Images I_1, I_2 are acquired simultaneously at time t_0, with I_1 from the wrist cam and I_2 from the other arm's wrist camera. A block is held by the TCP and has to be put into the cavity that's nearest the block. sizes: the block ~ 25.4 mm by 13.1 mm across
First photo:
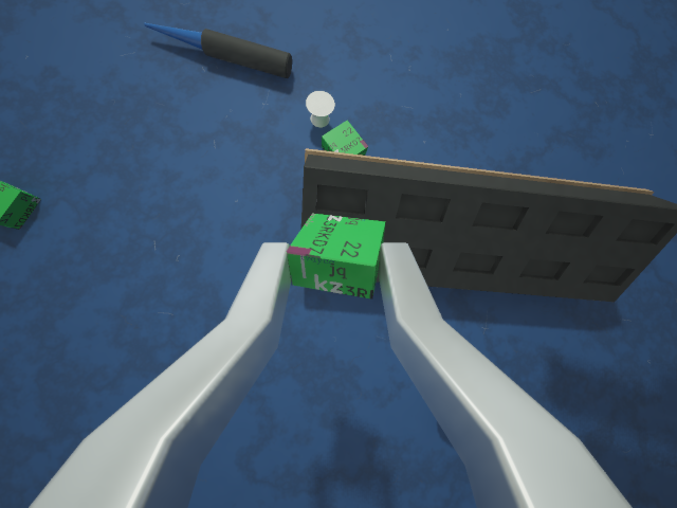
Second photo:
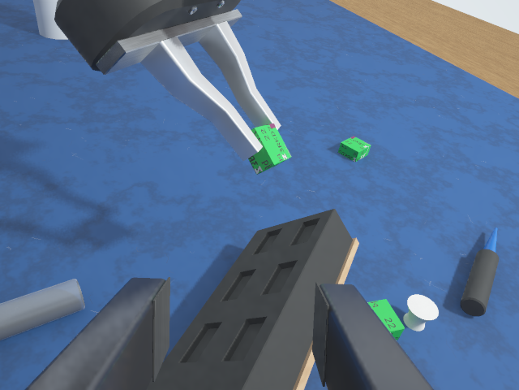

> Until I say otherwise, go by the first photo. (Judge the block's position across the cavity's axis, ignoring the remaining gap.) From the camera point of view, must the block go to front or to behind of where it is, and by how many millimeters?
To behind, 6.0 mm
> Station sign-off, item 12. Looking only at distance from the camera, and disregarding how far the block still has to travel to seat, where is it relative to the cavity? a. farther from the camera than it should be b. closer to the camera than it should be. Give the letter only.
b
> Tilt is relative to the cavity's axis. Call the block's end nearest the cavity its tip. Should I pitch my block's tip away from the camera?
Yes.
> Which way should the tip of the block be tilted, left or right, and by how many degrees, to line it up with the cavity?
Left, 15.4 degrees
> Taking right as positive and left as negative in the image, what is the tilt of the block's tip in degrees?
15.4°
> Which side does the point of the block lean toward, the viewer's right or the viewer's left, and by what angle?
The viewer's right, 15.4°
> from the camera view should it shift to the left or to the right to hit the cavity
to the left
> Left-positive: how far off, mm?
-1.5 mm
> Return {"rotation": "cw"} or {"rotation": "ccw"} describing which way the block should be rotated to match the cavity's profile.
{"rotation": "cw"}
